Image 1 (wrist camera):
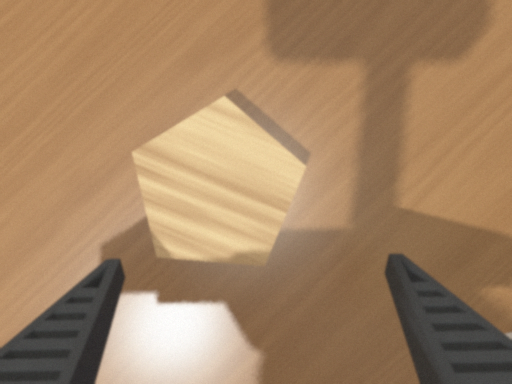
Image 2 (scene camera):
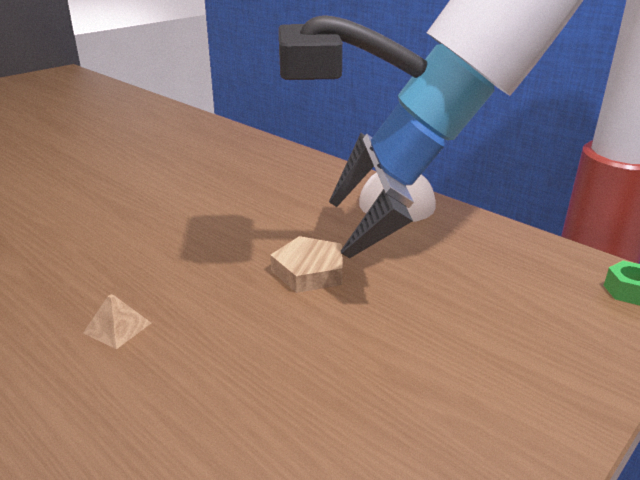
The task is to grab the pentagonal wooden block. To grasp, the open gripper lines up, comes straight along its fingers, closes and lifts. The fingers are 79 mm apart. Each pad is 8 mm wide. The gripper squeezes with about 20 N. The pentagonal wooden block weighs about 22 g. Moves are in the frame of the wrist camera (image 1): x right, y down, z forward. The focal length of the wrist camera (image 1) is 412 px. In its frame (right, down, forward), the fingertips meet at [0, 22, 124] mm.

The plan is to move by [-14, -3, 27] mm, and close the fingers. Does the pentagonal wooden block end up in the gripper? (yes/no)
yes

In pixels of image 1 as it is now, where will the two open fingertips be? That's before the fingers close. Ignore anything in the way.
[109, 247] and [326, 243]
